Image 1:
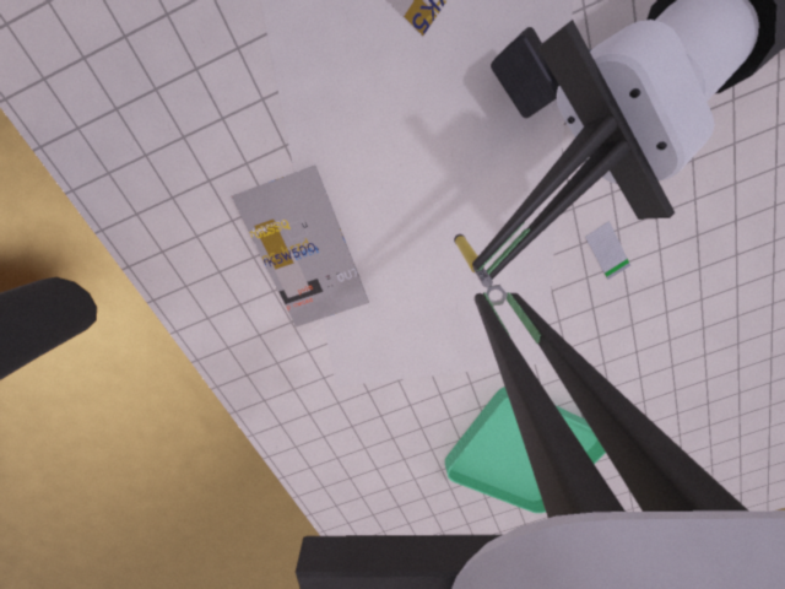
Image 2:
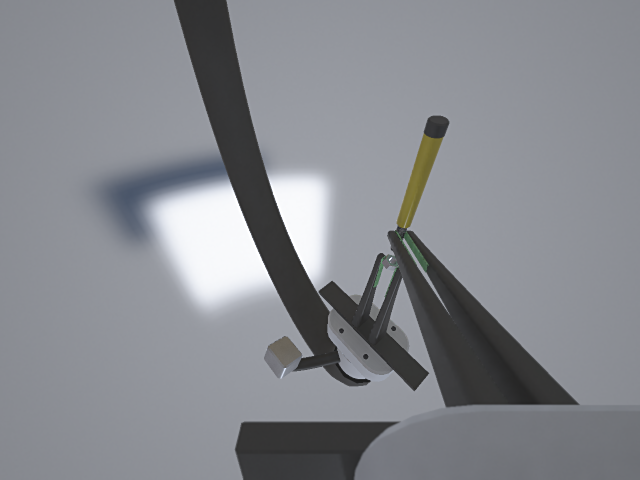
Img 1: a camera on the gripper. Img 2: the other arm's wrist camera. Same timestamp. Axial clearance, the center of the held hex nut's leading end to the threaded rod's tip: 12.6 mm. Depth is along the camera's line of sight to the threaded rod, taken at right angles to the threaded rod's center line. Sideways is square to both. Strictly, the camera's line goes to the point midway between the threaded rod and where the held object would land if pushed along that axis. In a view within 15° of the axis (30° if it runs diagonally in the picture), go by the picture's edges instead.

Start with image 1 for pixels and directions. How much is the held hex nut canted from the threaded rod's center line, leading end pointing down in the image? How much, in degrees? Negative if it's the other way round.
14

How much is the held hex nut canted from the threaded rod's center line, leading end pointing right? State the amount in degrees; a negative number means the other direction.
16

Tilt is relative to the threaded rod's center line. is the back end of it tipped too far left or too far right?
left

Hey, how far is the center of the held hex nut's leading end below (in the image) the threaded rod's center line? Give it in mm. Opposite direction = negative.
0.8

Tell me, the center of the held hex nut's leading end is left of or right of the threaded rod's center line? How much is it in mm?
Right, 0.9 mm
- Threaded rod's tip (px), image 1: [487, 282]
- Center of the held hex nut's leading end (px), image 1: [495, 294]
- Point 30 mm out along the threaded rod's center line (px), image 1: [504, 309]
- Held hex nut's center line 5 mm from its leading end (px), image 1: [495, 296]
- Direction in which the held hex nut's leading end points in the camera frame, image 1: [0.28, -0.17, 0.94]
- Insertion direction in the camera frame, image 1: [0.01, -0.43, 0.90]
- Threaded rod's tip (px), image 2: [394, 248]
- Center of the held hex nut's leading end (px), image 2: [392, 260]
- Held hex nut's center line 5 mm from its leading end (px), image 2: [388, 264]
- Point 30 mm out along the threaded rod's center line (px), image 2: [386, 274]
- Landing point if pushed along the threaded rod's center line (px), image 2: [396, 249]
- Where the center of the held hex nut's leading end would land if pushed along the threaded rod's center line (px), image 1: [489, 284]
